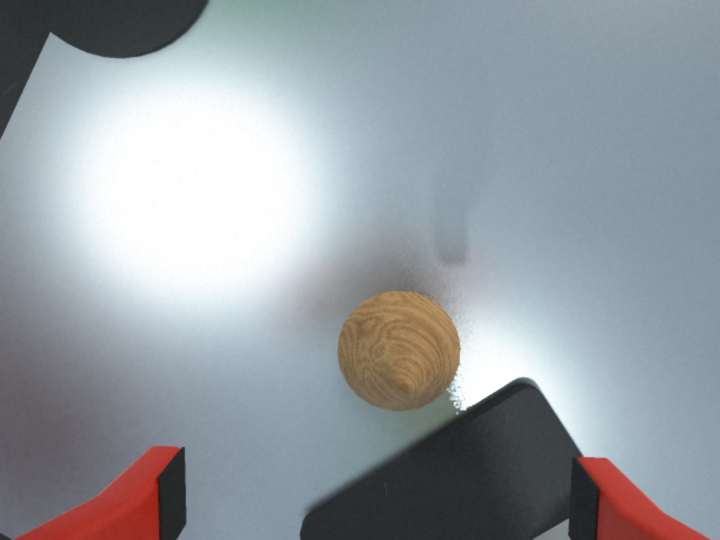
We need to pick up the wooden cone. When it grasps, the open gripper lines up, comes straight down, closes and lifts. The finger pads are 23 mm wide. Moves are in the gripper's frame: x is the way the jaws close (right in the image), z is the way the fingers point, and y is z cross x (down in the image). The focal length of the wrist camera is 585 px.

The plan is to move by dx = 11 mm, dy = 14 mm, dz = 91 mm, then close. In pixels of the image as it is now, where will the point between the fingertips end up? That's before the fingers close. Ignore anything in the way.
[402, 420]

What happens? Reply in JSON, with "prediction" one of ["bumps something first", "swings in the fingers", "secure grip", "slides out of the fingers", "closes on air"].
{"prediction": "slides out of the fingers"}

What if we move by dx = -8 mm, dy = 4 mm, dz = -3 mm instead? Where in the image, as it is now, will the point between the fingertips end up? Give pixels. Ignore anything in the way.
[345, 507]

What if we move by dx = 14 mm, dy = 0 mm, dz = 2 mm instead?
[426, 489]

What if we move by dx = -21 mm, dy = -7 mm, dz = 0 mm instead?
[300, 464]

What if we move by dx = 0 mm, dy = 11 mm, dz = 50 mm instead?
[376, 452]

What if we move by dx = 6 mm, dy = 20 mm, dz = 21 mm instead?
[393, 520]

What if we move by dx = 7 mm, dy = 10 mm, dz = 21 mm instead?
[398, 487]
